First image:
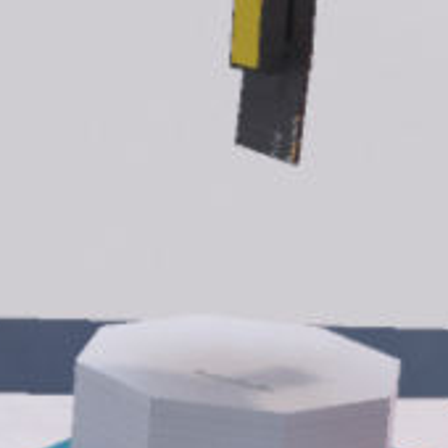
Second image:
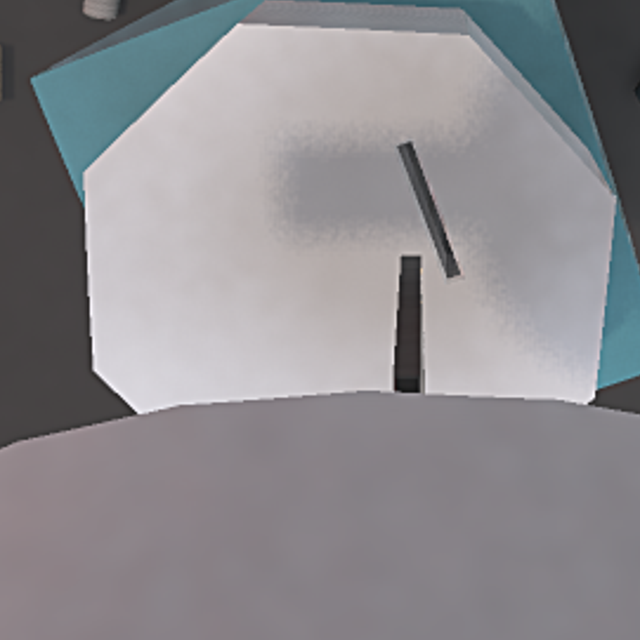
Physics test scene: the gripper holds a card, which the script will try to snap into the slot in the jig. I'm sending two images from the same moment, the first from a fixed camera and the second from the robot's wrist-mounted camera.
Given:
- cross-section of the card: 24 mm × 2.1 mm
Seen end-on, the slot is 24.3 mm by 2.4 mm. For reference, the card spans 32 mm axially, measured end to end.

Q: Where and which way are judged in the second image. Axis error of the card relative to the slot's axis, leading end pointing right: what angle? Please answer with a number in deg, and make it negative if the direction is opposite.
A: 0.0
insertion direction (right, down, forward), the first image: [-0.08, 0.98, 0.20]
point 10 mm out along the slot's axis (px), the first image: (236, 345)
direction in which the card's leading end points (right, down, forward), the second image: [-0.05, -0.19, 0.98]
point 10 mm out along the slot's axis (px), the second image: (430, 232)
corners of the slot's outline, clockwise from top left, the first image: (193, 371), (198, 369), (273, 388), (269, 390)

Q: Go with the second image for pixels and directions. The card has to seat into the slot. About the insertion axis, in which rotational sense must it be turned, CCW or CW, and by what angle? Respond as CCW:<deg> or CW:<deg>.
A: CCW:18.3

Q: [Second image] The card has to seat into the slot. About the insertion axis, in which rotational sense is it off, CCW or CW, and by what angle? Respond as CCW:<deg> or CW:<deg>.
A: CW:18.3

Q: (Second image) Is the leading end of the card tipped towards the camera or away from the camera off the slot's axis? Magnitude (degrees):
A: away, 2.7°
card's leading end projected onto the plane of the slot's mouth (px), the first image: (247, 382)
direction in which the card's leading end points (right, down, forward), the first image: [-0.10, 0.97, 0.23]
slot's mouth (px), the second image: (429, 212)
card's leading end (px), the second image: (414, 360)

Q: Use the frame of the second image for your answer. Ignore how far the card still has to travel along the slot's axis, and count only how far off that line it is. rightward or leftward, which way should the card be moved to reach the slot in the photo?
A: rightward

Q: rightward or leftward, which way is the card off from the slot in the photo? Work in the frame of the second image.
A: leftward

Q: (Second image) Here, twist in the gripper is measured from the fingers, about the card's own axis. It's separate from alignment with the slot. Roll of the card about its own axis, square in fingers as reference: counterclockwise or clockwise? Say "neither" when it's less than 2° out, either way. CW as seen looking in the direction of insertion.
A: neither
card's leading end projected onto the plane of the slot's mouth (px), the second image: (417, 190)
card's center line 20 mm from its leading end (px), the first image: (274, 82)
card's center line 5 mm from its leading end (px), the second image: (414, 378)
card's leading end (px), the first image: (266, 154)
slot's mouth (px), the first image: (233, 380)

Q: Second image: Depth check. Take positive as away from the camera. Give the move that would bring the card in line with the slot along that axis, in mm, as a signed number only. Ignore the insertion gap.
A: +3.8
